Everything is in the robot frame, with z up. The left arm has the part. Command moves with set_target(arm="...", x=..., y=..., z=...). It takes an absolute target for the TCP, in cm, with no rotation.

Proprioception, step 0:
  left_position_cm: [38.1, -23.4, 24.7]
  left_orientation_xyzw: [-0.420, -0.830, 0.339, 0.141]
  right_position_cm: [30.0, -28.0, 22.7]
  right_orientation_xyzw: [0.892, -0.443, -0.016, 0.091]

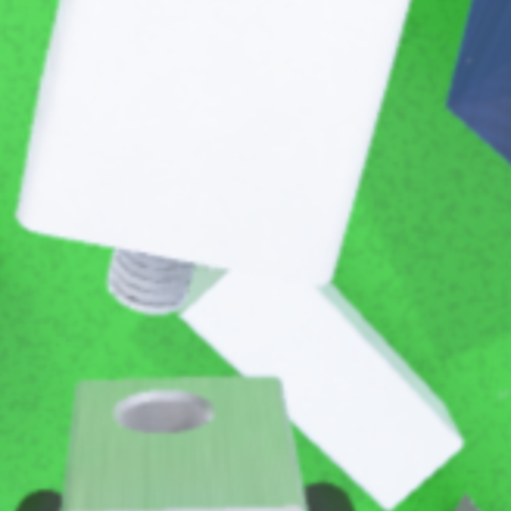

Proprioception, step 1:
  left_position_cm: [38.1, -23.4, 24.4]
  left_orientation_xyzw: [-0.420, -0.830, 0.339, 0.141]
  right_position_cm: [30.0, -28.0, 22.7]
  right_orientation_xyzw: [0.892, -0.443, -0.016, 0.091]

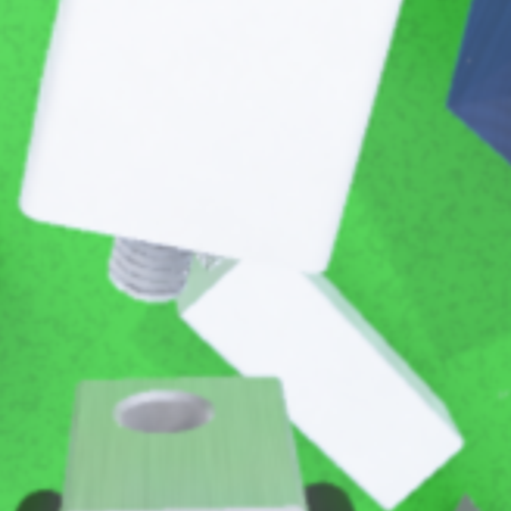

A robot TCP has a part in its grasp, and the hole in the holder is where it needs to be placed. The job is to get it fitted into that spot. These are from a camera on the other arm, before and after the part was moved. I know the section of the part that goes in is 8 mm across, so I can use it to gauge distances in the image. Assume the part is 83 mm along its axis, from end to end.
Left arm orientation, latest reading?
[-0.420, -0.830, 0.339, 0.141]

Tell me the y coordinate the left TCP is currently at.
-23.4
